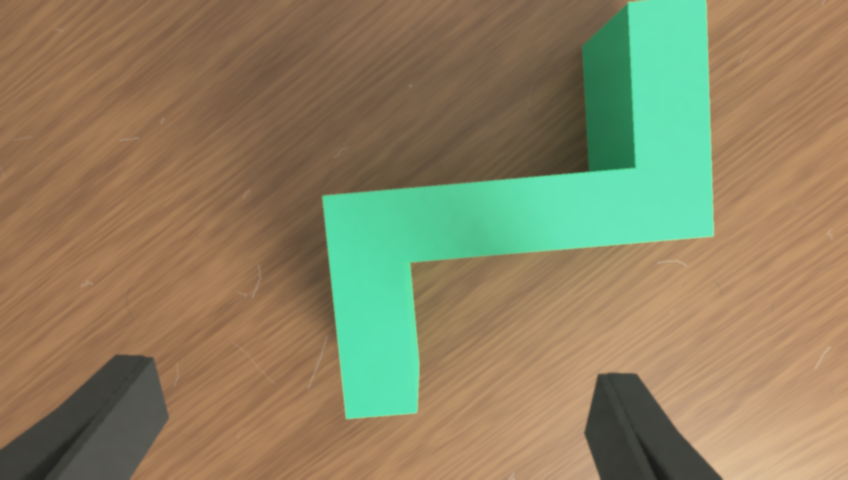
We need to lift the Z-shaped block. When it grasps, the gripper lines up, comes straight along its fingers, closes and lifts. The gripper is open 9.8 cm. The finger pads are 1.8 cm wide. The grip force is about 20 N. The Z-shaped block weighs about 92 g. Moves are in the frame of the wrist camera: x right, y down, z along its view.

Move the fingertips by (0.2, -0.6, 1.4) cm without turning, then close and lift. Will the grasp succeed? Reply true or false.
true

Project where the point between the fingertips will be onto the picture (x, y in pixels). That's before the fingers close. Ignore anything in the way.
(390, 356)

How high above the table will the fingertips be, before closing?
2.9 cm
